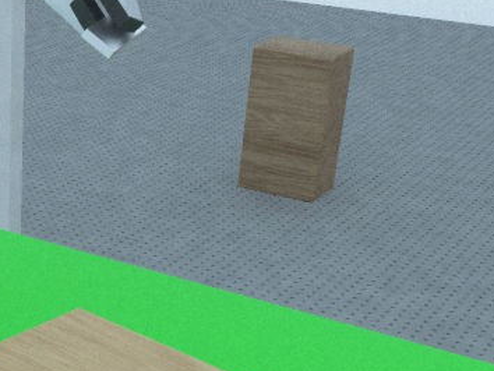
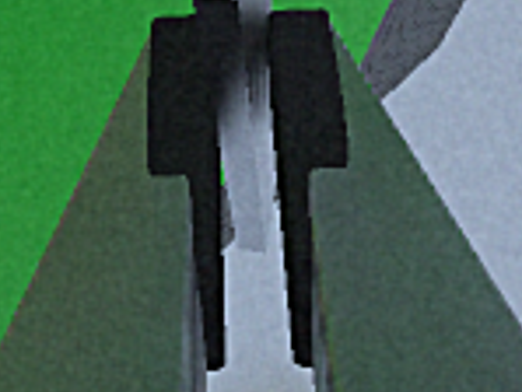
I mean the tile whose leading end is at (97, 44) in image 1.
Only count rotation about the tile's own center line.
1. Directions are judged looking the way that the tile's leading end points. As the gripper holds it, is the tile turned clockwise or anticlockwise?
clockwise

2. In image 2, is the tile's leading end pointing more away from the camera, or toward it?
away

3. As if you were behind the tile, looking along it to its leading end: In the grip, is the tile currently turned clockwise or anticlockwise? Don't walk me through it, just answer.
clockwise

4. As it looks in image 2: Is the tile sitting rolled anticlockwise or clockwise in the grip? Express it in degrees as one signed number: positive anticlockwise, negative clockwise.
-11.9
